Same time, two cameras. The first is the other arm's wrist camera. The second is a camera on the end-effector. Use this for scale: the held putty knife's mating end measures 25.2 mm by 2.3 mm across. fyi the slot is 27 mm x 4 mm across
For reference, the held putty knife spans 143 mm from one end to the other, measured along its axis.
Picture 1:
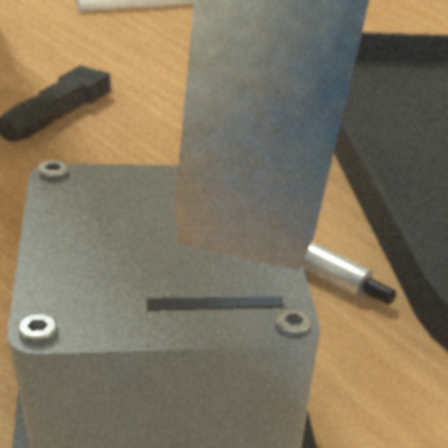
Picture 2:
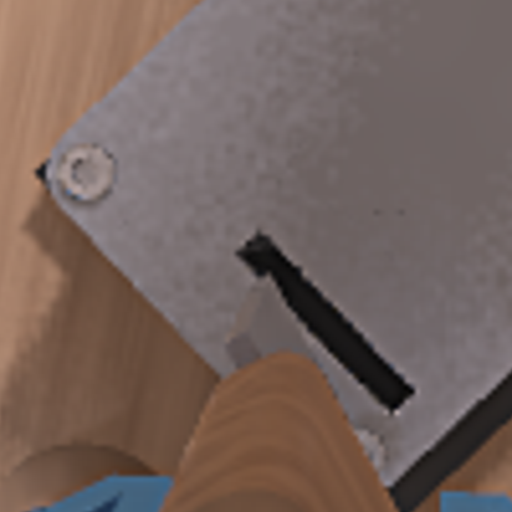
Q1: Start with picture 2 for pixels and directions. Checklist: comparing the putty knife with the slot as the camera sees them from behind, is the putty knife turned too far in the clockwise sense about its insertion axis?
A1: Yes
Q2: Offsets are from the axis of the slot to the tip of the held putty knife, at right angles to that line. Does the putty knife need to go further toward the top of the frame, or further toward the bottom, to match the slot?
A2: Further toward the top
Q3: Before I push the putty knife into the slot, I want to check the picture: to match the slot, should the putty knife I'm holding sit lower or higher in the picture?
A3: higher
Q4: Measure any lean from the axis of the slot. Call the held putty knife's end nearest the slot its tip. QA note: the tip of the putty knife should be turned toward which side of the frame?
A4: Right
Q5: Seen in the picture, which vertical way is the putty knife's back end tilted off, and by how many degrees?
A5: Down, 2°
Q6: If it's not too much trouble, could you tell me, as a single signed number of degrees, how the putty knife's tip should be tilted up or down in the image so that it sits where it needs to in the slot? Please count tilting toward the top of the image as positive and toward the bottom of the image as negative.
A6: -2°
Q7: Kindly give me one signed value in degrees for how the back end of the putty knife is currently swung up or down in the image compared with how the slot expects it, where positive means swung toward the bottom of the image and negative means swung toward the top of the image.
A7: +2°
